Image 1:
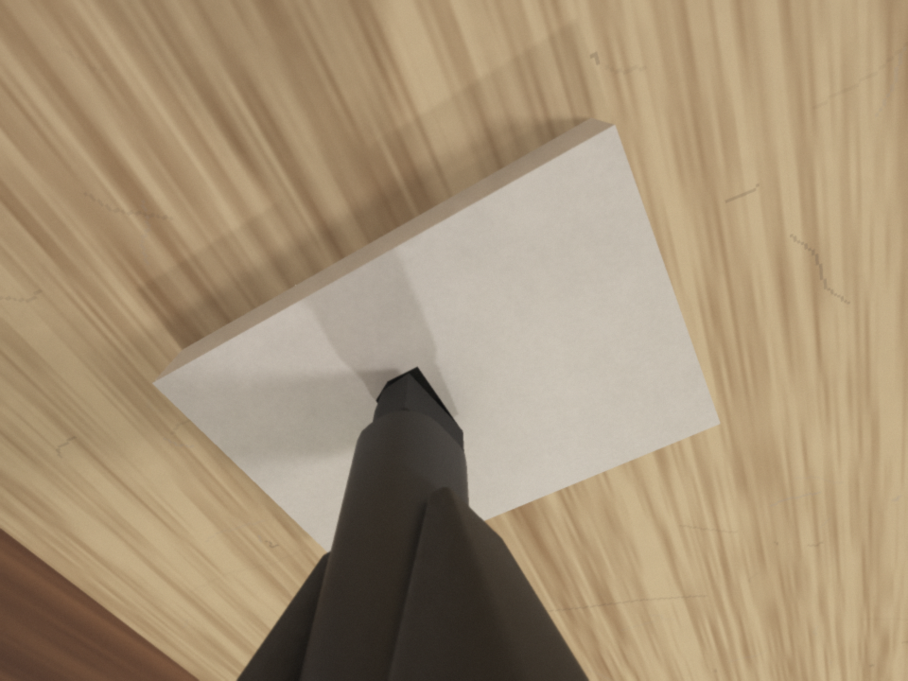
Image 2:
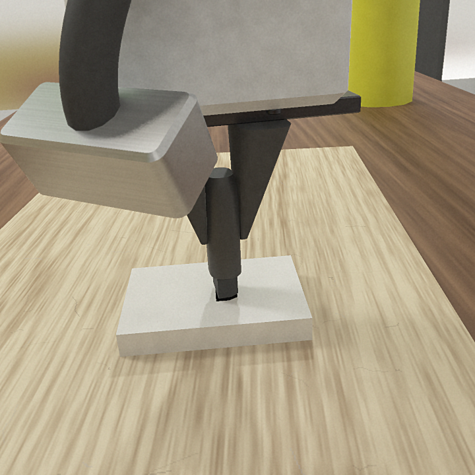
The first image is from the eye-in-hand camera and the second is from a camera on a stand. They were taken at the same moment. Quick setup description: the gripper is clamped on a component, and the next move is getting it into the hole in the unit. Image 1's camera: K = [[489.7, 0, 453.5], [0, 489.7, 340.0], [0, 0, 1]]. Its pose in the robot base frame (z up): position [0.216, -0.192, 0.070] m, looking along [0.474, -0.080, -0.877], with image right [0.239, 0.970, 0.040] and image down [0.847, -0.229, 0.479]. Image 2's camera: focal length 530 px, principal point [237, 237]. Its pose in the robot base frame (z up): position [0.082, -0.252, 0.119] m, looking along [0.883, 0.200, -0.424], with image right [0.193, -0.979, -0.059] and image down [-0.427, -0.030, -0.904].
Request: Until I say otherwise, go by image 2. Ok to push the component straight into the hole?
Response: Not yet. Twist the component 8 degrees clockwise, as seen from its tail end. Then guide it straight in.

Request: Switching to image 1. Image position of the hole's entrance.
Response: [416, 410]

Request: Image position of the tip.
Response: [415, 415]

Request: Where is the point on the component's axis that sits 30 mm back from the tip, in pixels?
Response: [399, 604]

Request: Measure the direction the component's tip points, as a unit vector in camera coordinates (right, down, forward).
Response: [-0.02, -0.47, 0.88]

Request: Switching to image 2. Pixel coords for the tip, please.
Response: [225, 289]

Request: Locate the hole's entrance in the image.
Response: [226, 291]

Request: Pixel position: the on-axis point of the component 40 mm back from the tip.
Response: [220, 195]

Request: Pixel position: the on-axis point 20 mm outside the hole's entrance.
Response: [222, 246]

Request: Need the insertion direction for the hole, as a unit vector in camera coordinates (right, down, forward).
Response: [0.06, 0.90, 0.42]

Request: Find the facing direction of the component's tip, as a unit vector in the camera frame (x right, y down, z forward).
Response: [0.04, 0.90, 0.44]

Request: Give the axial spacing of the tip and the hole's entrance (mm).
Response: 1.3 mm

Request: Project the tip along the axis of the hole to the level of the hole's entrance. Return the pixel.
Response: [226, 291]

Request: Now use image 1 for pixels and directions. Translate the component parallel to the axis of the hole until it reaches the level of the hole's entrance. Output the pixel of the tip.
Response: [415, 410]

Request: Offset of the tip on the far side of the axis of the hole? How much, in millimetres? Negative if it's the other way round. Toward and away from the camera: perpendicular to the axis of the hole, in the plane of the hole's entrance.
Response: -0.1

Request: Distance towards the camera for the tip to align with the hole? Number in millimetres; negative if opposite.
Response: -0.1
